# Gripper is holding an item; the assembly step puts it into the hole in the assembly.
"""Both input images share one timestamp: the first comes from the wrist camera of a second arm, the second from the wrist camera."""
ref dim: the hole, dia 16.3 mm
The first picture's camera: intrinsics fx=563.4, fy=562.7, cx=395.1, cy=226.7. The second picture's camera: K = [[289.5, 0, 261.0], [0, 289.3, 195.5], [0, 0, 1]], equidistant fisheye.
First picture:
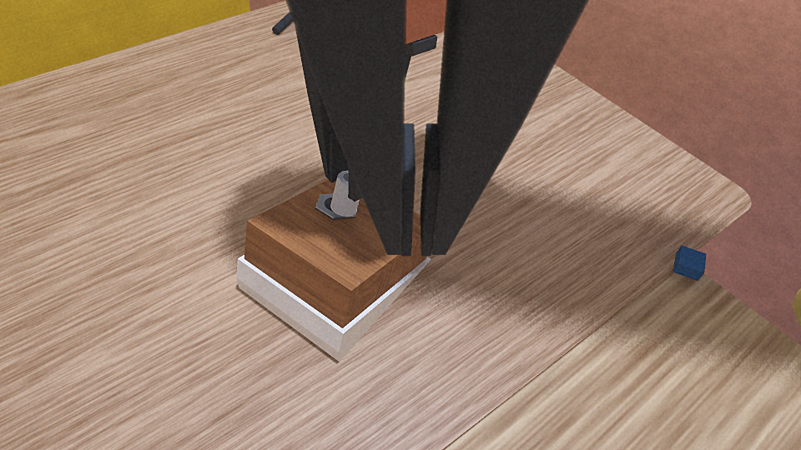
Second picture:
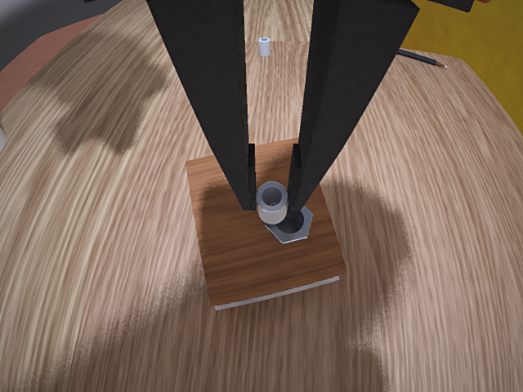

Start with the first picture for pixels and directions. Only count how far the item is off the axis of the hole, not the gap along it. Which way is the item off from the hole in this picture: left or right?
right
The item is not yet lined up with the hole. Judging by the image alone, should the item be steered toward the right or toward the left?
Toward the left
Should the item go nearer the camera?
No
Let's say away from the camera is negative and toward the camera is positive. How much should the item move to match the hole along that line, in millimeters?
-9 mm
